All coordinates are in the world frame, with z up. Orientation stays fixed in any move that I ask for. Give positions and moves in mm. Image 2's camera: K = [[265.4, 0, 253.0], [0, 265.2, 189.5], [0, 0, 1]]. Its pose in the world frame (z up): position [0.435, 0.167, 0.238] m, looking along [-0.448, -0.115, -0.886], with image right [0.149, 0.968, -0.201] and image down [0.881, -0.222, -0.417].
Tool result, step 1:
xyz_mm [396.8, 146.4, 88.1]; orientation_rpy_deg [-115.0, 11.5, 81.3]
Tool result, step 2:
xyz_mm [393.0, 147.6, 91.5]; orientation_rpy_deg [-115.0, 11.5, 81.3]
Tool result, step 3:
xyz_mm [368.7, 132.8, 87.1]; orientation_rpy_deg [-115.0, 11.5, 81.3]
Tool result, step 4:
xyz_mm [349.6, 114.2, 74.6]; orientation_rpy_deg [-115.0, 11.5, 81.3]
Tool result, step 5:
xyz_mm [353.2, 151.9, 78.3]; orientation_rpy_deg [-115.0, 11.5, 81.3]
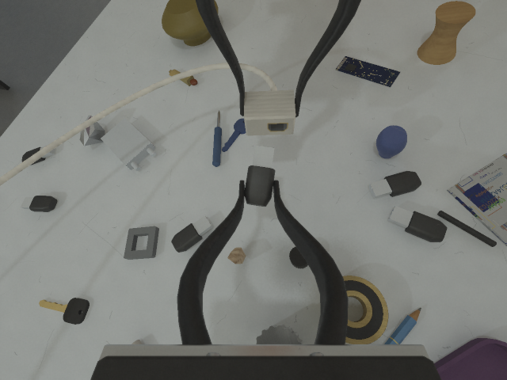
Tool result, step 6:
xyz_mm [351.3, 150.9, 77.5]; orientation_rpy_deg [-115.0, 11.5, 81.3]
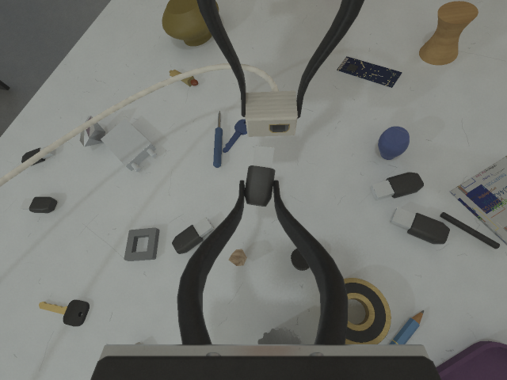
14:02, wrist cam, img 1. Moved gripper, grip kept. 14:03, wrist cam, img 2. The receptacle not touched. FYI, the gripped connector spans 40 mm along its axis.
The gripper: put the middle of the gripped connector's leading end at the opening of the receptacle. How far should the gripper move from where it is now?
[-14.8, 12.9, -1.5]
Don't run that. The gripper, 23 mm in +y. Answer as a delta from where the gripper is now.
[0.0, 23.0, 0.0]
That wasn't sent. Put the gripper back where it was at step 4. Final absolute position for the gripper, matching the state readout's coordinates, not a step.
[349.6, 114.2, 74.6]
